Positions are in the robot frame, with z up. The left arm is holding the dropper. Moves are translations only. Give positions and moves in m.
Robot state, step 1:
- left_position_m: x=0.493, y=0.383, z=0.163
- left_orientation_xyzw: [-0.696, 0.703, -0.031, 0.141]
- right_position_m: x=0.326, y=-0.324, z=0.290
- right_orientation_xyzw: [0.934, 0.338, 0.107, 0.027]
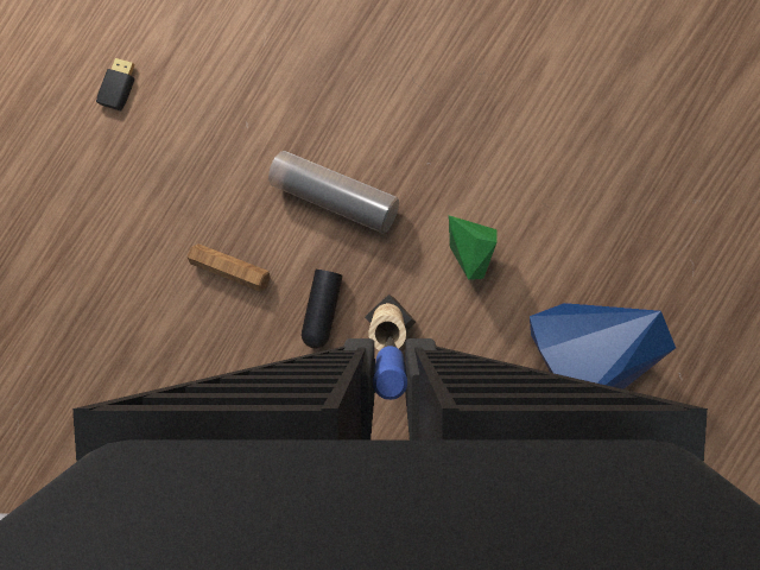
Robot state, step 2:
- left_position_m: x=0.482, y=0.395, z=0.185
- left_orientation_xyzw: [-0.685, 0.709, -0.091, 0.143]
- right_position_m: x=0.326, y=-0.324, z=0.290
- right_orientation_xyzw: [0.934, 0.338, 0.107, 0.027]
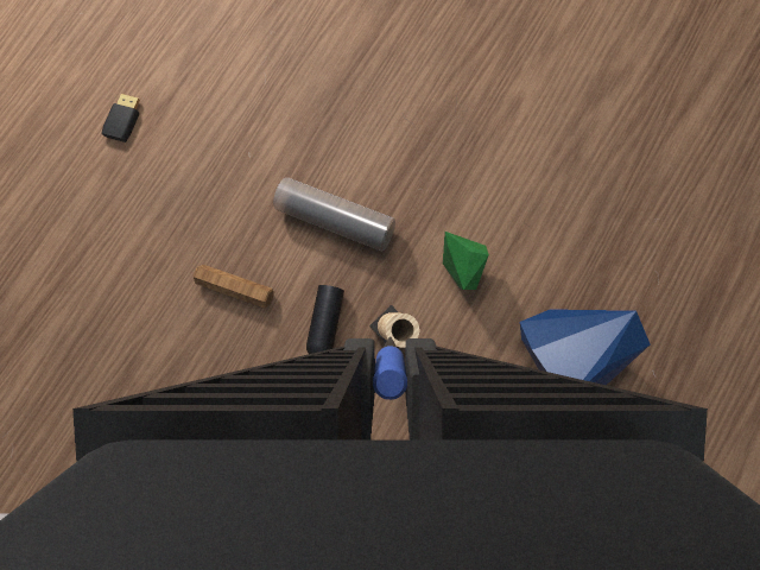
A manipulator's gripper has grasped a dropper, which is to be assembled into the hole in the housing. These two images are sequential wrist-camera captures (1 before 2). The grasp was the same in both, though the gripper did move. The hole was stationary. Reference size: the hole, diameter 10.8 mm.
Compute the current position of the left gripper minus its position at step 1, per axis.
x=-0.011, y=0.012, z=0.022
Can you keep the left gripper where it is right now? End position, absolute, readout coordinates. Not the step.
x=0.482, y=0.395, z=0.185
